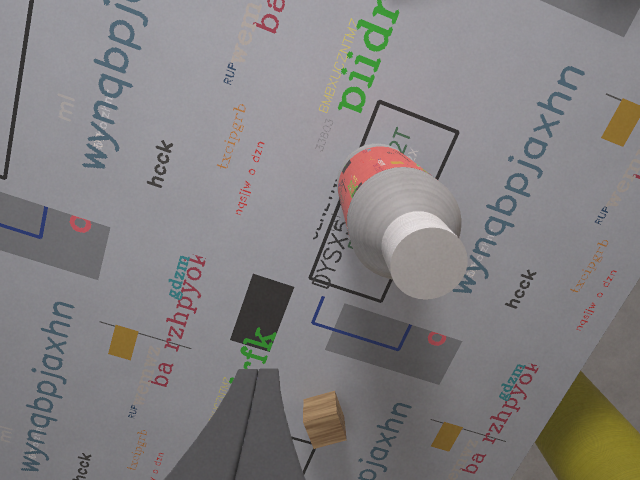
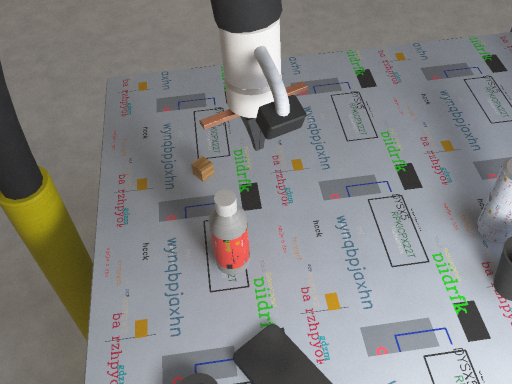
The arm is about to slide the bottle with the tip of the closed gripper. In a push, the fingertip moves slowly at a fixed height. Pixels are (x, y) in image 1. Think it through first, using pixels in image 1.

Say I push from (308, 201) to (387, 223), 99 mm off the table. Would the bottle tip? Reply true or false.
Center of mass: (390, 206)
The push is 99 mm up, and the edge of the base is 25 mm past the center of mass.
Tipping takes table friction over about 0.3, and most tables have more.
Answer: true
